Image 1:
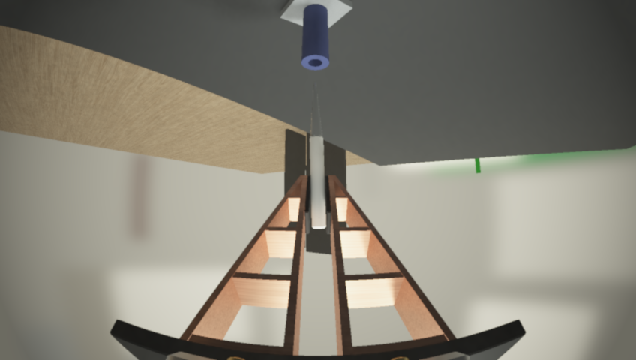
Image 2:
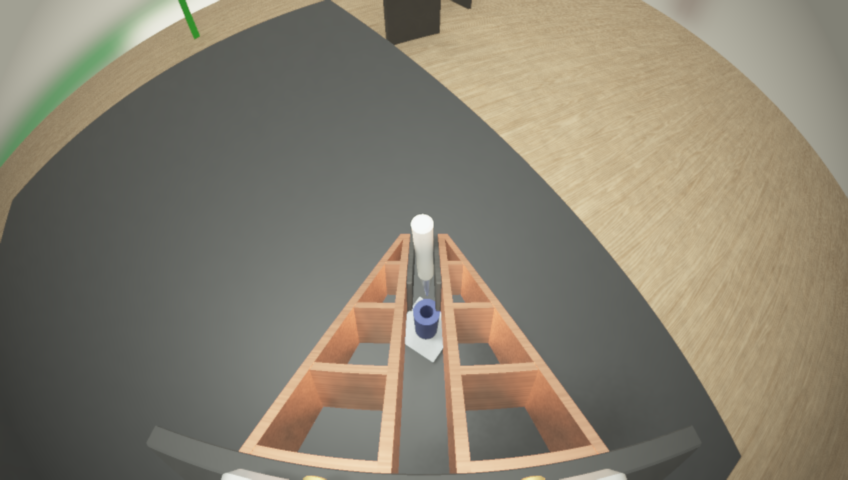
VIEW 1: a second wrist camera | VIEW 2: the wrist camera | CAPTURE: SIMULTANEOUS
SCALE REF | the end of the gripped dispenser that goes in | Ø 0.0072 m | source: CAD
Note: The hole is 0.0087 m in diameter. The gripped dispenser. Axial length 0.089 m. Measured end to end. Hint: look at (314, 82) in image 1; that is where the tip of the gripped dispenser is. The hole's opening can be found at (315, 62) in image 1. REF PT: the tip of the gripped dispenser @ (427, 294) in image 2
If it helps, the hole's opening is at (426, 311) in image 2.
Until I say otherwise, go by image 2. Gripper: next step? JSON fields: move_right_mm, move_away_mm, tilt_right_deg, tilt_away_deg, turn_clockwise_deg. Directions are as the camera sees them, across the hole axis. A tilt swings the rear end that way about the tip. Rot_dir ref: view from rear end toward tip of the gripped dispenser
{"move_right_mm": -0.1, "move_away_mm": -7.6, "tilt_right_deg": 2, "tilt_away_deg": 3, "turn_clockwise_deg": 0}
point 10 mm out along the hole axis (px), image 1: (315, 76)
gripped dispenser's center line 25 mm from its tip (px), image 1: (315, 118)
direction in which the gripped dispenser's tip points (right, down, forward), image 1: [-0.03, -0.99, 0.15]
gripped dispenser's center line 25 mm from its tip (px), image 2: (426, 281)
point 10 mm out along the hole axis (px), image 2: (426, 307)
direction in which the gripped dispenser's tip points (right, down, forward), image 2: [0.03, 0.44, 0.90]
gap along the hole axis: 10.5 mm
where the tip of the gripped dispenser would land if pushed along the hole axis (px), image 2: (427, 300)
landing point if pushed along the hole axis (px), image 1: (315, 69)
